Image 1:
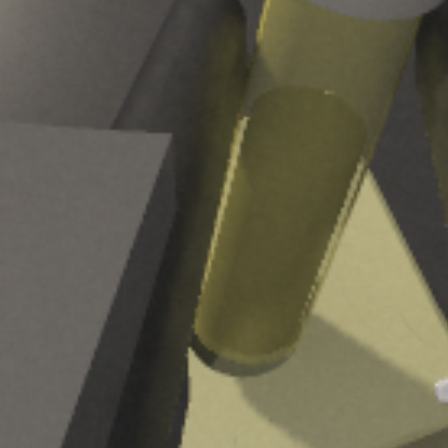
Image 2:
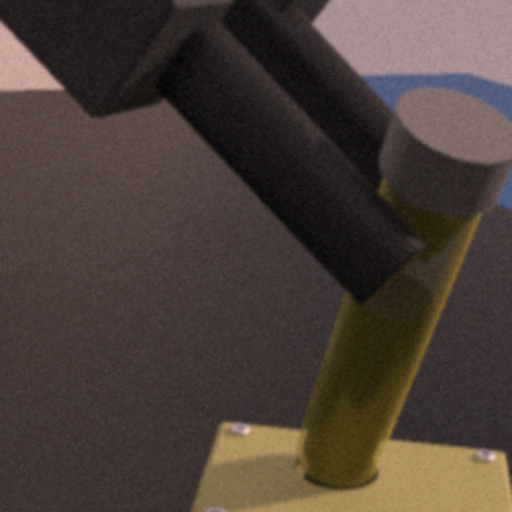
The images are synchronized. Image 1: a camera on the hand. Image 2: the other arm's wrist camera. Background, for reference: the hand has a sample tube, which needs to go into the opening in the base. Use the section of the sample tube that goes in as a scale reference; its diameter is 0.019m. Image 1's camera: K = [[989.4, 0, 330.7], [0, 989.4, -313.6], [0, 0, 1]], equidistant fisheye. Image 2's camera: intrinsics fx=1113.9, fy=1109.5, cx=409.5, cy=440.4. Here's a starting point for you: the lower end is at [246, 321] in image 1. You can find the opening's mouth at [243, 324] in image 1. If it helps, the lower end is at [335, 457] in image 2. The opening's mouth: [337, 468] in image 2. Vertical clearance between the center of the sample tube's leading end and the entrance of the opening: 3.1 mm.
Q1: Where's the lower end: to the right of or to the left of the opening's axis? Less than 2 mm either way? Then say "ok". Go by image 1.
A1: ok

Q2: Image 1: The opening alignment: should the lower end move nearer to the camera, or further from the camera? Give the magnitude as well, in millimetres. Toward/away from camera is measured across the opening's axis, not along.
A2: Further, 1 mm

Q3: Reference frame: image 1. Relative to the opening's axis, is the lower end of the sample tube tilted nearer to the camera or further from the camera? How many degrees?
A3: Nearer, 12°

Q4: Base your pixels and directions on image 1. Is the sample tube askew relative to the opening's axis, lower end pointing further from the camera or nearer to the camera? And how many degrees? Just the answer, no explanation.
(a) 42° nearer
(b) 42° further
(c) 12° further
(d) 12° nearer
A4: d

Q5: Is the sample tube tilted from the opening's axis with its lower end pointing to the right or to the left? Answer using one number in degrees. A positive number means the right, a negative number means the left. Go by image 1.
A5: -16
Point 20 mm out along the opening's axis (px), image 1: [233, 286]
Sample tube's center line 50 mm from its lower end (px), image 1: [309, 121]
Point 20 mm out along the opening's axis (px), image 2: [345, 390]
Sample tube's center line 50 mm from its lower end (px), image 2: [396, 292]
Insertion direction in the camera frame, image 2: [-0.12, 0.88, 0.46]
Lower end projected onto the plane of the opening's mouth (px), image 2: [334, 469]
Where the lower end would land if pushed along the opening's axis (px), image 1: [248, 326]
